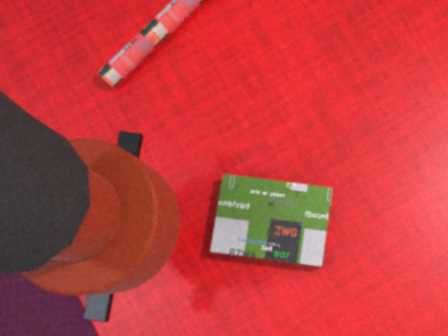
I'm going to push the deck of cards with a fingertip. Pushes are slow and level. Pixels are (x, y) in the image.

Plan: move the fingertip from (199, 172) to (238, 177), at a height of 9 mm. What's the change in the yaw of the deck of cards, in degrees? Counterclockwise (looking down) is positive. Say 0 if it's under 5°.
-8
